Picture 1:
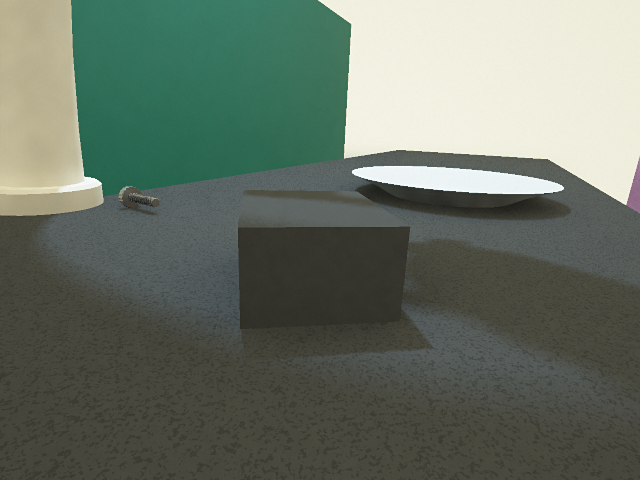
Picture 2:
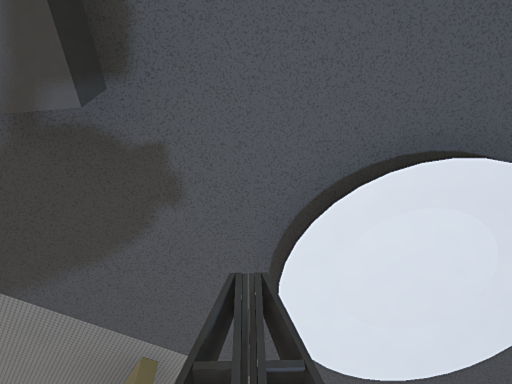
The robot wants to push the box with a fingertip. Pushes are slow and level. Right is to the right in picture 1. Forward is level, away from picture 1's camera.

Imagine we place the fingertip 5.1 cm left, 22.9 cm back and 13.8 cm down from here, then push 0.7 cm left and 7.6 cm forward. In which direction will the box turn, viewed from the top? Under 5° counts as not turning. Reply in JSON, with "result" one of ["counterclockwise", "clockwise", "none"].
{"result": "clockwise"}
